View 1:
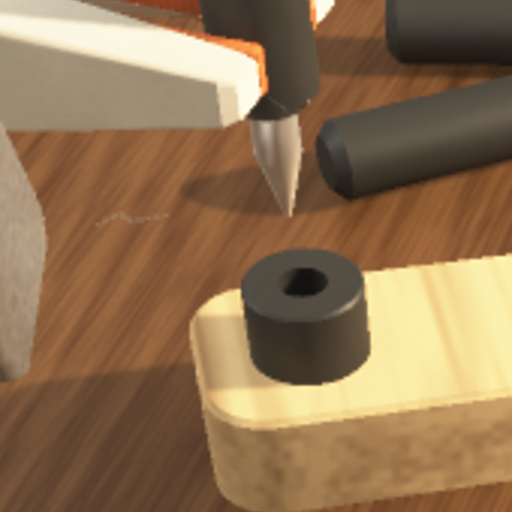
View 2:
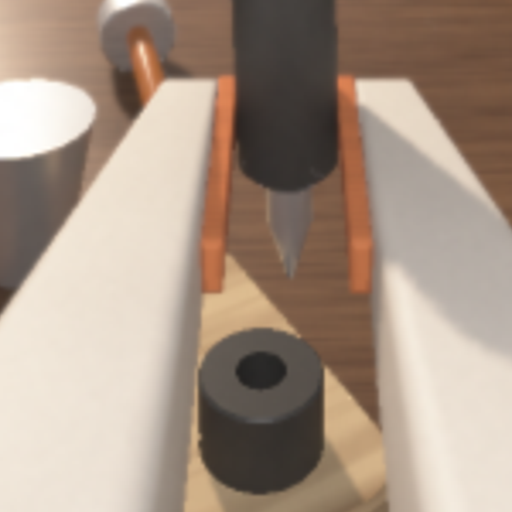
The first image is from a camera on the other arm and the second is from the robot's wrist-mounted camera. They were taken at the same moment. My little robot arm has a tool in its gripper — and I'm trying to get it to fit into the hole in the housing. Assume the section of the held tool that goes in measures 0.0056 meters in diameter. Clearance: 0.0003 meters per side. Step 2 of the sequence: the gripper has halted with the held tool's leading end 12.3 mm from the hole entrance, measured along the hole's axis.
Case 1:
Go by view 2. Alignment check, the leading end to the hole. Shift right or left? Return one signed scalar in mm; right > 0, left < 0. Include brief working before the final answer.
Leading end at (290, 276), hole at (261, 370)
Gap along the axis ≈ 12.3 mm
Pushed straight in, it lands at (290, 364)
Its miss has a component of 29.7 px right
Scale that way ≈ 8.11 px/mm
Offset = 29.7 / 8.11 = 3.7 mm
Answer: -3.7
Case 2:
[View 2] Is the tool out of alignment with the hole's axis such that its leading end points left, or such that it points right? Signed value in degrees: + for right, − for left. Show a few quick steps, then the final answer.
Leading end at (290, 276)
30 mm back along its center line: (285, 53)
If it were straight, that would be at (290, 48)
The difference has a component of 5.8 px left
At about 8.63 px/mm, that's 5.8 / 8.63 = 0.7 mm
Its back end leans asin(0.7 / 30) = 1° that way, so its leading end points right
Answer: 1
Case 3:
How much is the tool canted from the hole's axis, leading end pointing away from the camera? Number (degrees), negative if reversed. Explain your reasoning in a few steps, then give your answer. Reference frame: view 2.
Leading end at (290, 276)
30 mm back along its center line: (285, 53)
If it were straight, that would be at (290, 48)
The difference has a component of 5.4 px closer to the camera
At about 4.11 px/mm, that's 5.4 / 4.11 = 1.3 mm
Its back end leans asin(1.3 / 30) = 2° that way, so its leading end points farther from the camera
Answer: 2
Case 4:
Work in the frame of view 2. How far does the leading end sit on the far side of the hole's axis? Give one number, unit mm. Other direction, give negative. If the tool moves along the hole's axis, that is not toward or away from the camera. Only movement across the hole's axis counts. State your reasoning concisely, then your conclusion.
View 2: leading end at (290, 276), hole at (261, 370)
View 1: leading end at (288, 214), hole at (302, 282)
Let g be the gap along the axis, d the offset away from view 2's camera, and s the offset to the right in view 2
s ≈ 3.7 mm
In view 2 it looks 9.9 mm out along the axis: 0.76 g + 0.65 d - 0.01 s = 9.9
In view 1 it looks 7.9 mm out along the axis: 0.82 g - 0.25 d - 0.52 s = 7.9
Solving: g = 12.3 mm, d = 0.9 mm
Answer: 0.9
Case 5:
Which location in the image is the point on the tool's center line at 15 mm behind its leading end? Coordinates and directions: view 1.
(269, 98)
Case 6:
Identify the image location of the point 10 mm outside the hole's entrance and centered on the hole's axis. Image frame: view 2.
(260, 298)
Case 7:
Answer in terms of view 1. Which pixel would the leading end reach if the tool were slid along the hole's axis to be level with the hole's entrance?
(298, 300)
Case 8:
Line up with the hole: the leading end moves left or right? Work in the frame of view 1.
right
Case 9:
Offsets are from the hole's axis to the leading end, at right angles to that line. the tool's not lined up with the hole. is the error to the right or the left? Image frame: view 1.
to the left
